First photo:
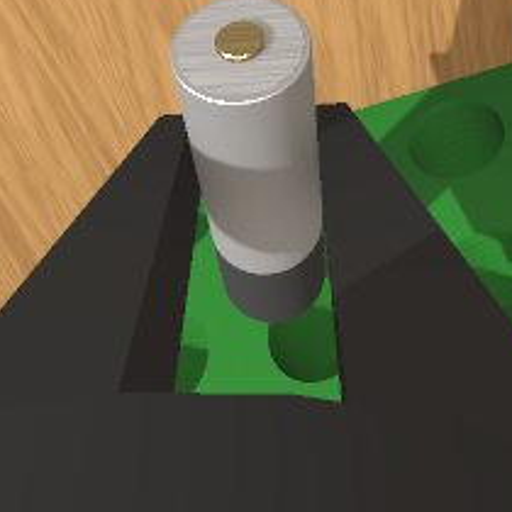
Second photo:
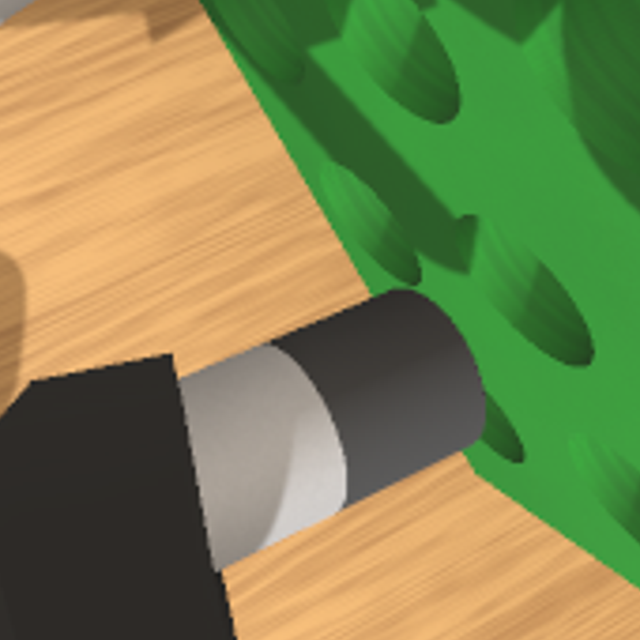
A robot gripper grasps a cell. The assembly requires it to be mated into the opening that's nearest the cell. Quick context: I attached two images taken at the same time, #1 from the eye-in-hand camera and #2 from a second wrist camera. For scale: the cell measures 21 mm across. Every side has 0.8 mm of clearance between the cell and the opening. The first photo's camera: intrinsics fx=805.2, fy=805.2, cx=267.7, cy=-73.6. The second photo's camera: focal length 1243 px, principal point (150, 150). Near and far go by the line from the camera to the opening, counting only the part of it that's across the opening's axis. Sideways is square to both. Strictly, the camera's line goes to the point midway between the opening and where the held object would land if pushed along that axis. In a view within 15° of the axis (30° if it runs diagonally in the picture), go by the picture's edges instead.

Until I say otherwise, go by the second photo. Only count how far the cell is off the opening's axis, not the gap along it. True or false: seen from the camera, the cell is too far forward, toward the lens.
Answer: False
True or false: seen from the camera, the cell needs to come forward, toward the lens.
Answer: True
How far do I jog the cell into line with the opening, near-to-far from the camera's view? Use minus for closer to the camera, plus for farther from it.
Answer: -7 mm
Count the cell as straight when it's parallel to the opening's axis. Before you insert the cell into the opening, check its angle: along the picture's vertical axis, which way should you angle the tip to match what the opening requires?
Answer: Up
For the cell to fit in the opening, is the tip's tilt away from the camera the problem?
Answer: Yes
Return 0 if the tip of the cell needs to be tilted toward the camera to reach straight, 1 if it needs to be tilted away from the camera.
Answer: 0
